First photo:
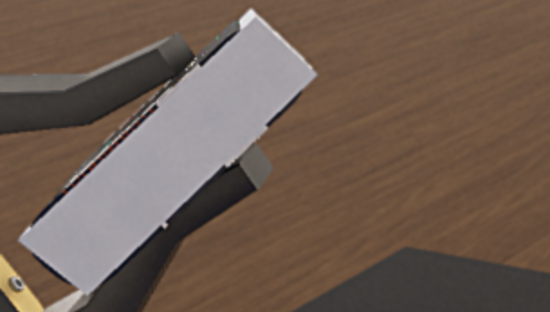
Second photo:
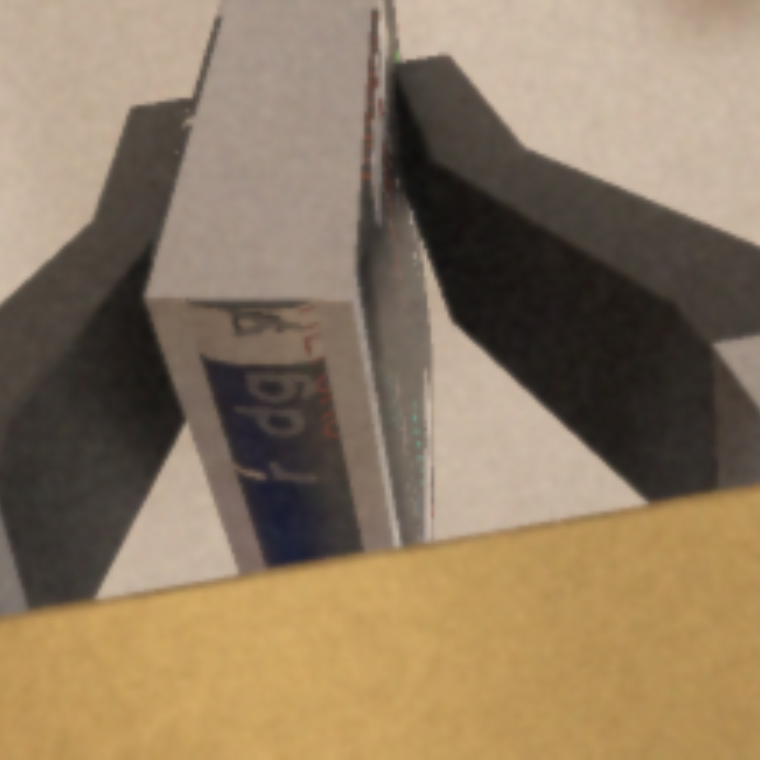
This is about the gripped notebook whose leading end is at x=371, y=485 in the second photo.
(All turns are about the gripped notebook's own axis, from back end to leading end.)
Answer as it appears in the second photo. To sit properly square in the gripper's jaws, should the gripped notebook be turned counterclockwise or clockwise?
counterclockwise
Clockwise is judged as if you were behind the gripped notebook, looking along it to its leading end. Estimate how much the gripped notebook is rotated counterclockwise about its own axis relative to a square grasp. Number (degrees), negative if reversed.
-13.1
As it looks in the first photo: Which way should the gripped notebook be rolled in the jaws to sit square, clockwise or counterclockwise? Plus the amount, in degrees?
clockwise, 13.1°
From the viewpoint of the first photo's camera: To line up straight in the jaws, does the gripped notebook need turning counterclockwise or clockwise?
clockwise
